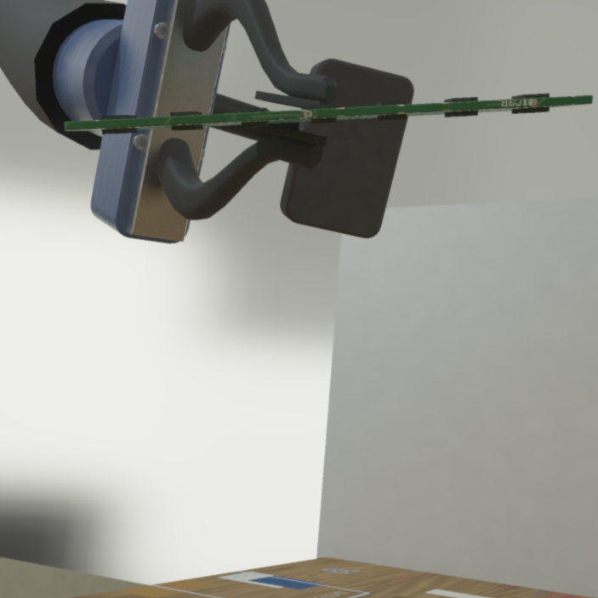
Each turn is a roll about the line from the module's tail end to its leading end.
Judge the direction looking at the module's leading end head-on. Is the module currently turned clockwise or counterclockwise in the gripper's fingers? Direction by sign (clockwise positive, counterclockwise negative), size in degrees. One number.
-15
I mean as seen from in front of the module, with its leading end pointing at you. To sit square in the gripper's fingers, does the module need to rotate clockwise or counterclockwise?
clockwise
